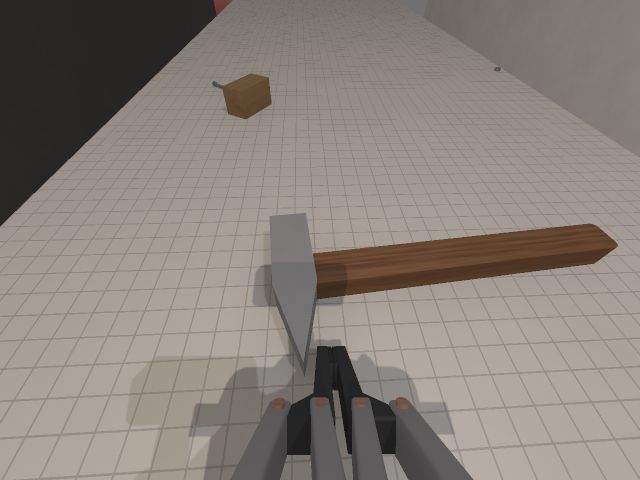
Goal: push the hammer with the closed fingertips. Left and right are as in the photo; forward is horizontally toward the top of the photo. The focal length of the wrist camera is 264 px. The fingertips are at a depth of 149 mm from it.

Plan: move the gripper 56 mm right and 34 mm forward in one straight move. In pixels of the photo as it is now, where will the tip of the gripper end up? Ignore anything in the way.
(414, 304)

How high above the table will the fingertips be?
12 mm

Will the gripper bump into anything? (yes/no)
no
